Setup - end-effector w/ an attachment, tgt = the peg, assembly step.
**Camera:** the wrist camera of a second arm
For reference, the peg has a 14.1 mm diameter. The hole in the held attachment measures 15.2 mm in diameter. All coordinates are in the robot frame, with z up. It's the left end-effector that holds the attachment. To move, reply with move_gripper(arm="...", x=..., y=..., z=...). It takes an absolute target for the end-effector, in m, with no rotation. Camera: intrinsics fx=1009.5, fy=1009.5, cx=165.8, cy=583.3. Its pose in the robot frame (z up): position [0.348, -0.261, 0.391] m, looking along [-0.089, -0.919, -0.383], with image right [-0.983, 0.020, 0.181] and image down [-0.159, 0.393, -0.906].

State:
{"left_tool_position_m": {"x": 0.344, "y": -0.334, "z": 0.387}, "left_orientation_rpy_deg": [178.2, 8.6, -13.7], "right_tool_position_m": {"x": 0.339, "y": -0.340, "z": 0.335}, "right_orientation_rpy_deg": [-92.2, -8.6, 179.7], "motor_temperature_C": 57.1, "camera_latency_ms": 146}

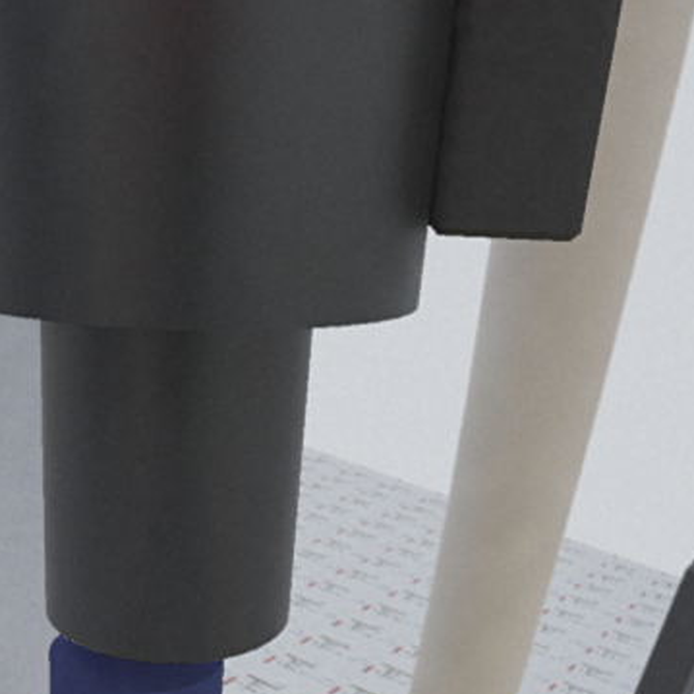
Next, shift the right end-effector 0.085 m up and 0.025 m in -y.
move_gripper(arm="right", x=0.339, y=-0.365, z=0.420)
